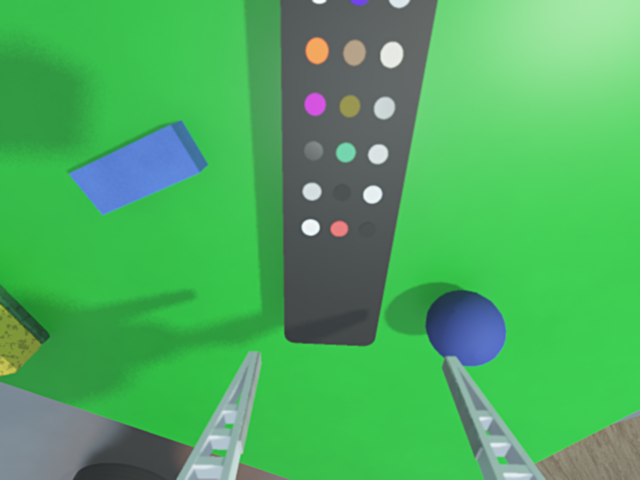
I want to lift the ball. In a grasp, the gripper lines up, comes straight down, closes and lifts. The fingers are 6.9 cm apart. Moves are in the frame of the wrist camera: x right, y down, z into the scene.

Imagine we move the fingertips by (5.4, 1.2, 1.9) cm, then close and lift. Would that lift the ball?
No

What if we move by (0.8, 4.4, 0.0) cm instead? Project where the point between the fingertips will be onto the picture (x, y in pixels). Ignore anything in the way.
(373, 476)
